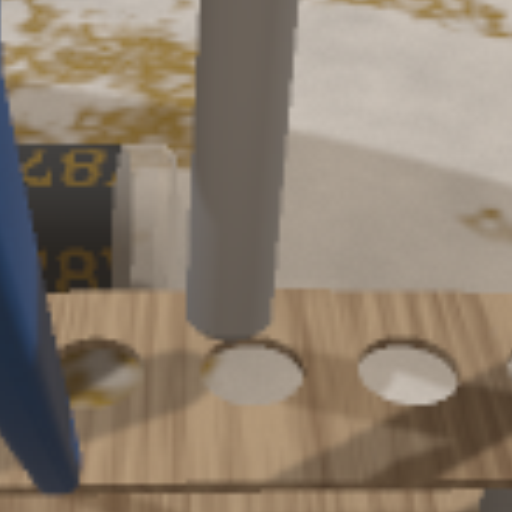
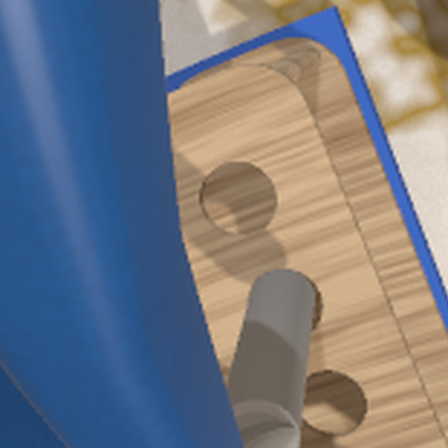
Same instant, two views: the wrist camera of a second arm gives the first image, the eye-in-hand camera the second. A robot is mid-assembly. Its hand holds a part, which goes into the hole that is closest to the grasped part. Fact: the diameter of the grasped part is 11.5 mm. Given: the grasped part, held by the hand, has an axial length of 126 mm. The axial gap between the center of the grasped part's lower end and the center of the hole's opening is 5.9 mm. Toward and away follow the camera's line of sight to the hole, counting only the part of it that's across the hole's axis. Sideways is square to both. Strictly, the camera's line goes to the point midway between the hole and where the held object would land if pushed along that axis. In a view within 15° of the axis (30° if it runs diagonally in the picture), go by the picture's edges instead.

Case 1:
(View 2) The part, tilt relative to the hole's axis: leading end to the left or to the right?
Left
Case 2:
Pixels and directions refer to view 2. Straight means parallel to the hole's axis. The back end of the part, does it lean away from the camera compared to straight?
No
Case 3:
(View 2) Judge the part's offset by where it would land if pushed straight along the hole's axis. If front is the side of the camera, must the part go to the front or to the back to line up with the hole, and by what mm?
To the back, 4.0 mm.
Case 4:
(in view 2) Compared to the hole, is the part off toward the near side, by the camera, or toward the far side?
Toward the near side, 4.0 mm.
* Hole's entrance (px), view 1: [251, 369]
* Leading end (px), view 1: [228, 324]
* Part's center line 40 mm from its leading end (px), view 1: [247, 30]
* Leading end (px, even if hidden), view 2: [282, 296]
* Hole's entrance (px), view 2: [284, 305]
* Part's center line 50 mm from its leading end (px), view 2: [260, 419]
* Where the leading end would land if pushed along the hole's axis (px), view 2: [290, 285]
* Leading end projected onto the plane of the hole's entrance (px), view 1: [227, 357]
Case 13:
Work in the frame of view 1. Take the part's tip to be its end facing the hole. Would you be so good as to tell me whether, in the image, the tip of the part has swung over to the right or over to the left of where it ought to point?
It has swung 2° over to the left.
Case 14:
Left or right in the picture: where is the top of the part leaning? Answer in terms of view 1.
Right
